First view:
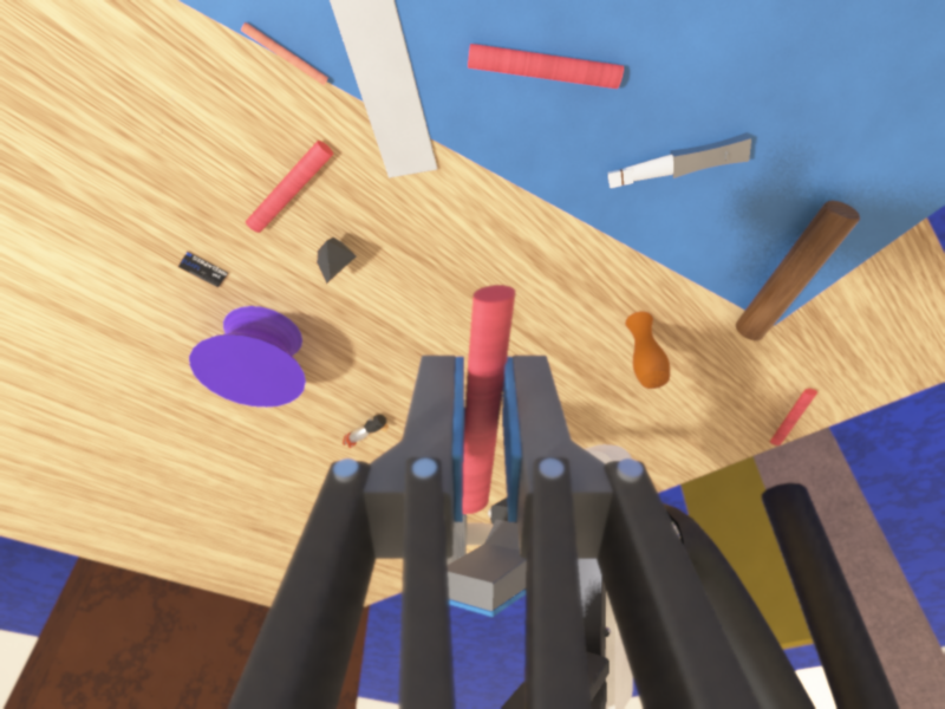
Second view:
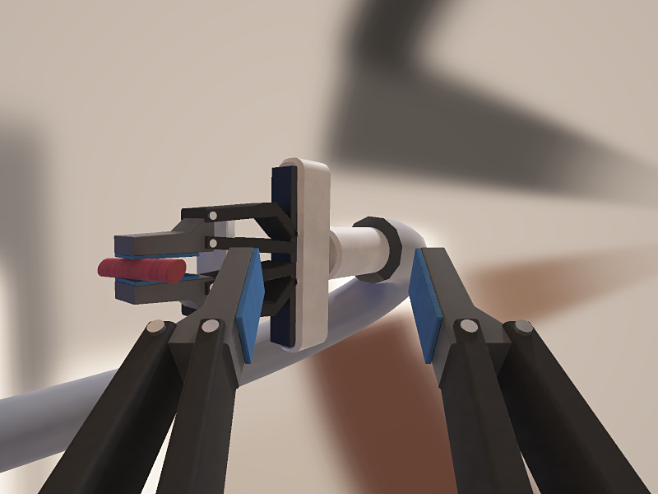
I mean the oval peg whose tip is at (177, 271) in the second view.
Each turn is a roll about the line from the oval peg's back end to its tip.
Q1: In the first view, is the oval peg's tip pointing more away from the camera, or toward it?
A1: away
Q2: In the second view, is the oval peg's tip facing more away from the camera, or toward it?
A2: toward
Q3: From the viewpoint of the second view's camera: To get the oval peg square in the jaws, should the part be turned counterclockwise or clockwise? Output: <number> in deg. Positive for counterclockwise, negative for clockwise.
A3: 32
